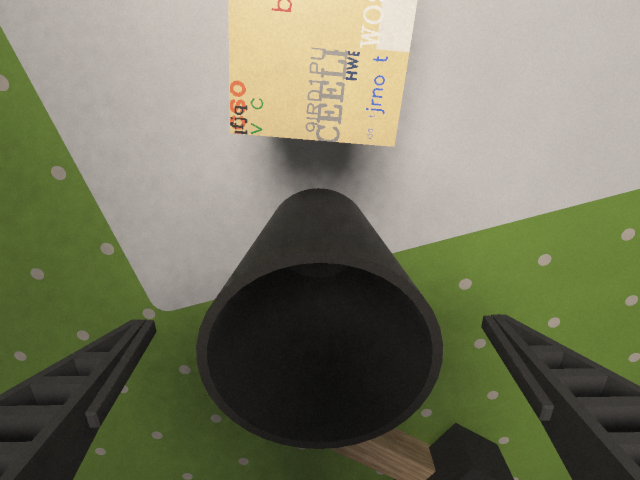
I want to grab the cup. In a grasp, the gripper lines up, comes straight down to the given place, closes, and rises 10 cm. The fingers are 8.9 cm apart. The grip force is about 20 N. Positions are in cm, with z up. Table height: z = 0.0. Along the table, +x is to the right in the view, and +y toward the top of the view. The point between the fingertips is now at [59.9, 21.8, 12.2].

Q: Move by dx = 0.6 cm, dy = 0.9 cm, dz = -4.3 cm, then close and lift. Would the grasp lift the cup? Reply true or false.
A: false

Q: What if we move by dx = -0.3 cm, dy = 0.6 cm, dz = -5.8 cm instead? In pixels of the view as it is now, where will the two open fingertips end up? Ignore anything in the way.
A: [197, 226] and [420, 223]

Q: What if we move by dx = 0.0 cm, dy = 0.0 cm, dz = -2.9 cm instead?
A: [186, 273] and [447, 269]
